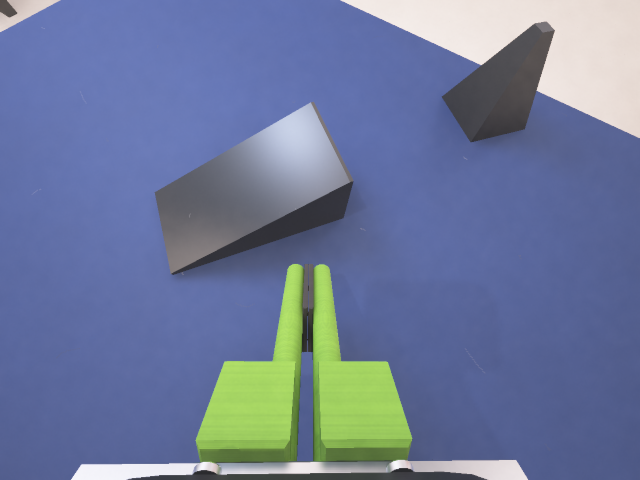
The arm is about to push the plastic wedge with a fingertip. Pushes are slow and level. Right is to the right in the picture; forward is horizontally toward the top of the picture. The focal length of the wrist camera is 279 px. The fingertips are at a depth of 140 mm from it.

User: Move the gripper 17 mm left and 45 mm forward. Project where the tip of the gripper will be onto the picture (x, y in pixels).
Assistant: (279, 203)

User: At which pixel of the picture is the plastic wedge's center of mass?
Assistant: (270, 187)

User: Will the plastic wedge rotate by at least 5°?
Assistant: No.

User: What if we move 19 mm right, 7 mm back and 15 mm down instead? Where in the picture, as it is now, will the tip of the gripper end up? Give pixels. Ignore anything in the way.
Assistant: (342, 301)

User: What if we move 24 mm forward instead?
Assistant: (309, 238)

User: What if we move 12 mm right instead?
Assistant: (332, 283)

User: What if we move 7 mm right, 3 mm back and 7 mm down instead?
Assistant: (321, 291)

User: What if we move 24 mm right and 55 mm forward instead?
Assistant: (352, 190)
